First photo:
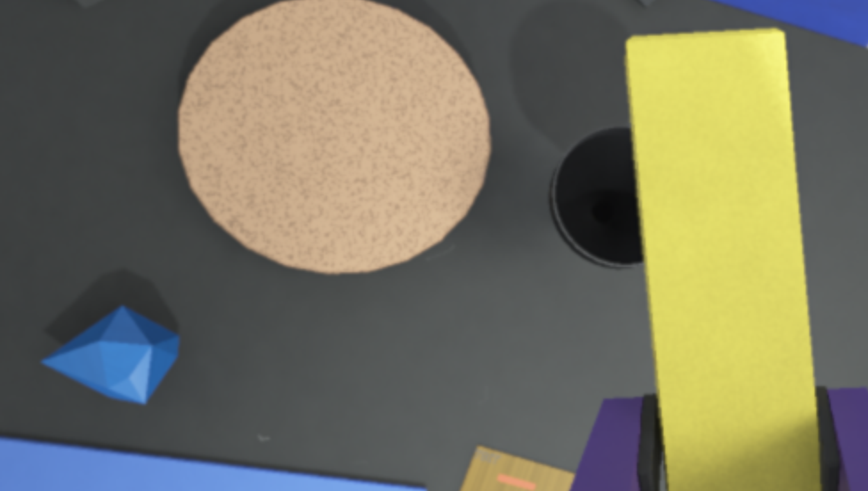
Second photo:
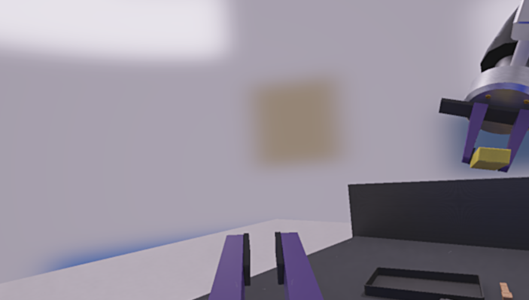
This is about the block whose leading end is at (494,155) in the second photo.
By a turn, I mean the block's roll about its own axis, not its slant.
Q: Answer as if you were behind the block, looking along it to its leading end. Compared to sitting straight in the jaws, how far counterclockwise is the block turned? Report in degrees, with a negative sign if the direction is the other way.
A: -9
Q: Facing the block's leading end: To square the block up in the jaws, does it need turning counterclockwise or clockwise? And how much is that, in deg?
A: 9° clockwise
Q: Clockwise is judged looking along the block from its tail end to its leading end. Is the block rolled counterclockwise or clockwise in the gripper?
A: clockwise
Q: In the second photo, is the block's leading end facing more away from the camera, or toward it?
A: toward
